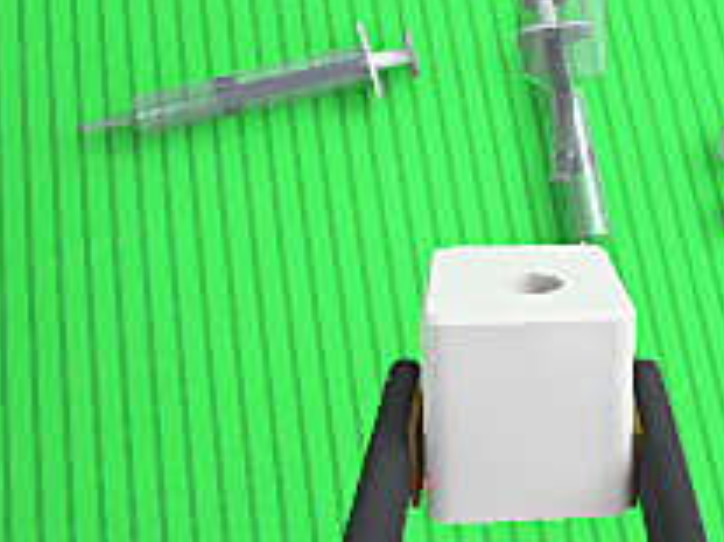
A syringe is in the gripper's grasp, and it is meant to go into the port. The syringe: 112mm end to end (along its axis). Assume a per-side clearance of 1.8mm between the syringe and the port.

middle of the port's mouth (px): [532, 283]
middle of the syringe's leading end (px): [560, 181]
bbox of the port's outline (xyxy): [501, 273, 562, 294]
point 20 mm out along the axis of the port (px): [531, 138]
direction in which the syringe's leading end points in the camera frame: [0.01, 0.97, 0.22]
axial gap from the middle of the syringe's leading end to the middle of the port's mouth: 6.7 mm
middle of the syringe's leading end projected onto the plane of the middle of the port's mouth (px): [560, 218]
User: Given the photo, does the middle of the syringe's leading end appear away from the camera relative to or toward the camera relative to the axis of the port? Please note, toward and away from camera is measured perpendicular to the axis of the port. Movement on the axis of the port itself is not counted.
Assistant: away
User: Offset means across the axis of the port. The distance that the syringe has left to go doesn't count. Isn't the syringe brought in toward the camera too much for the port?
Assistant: No
